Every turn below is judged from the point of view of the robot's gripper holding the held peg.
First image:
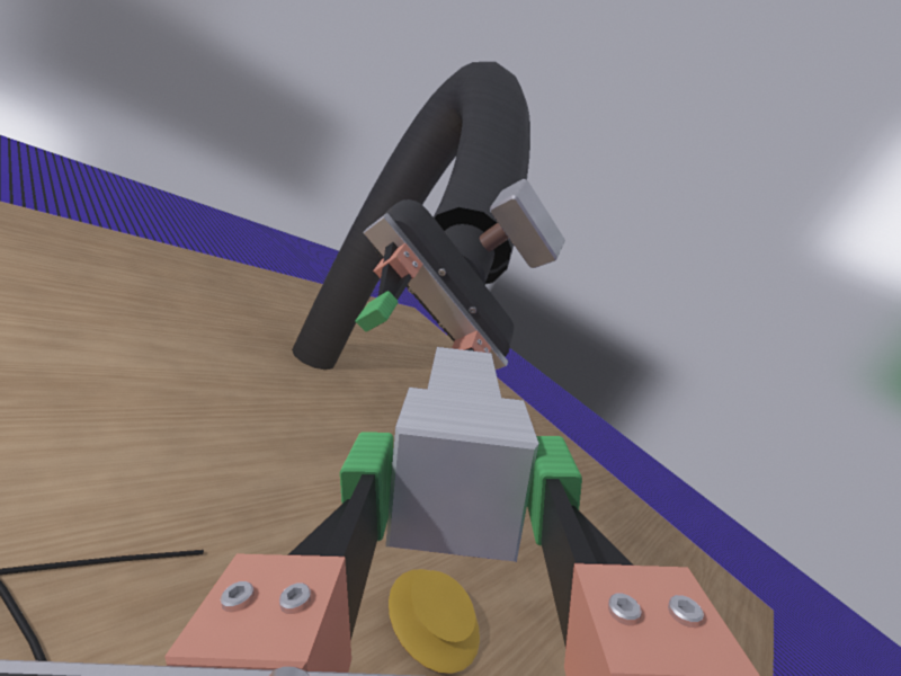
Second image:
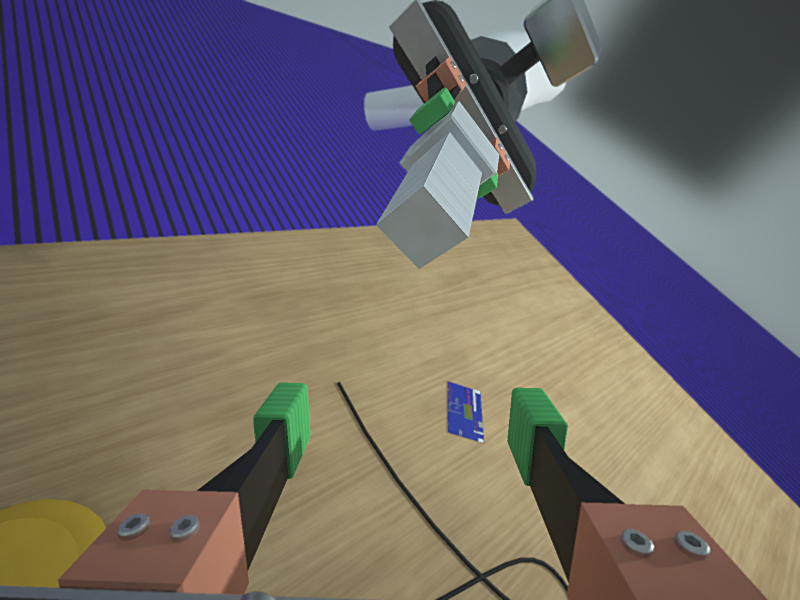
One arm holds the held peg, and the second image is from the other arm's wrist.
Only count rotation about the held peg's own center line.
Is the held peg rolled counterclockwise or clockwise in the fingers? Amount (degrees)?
Clockwise, 6°

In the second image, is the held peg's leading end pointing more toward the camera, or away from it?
Toward

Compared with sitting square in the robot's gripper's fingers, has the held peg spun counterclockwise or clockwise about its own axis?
Clockwise
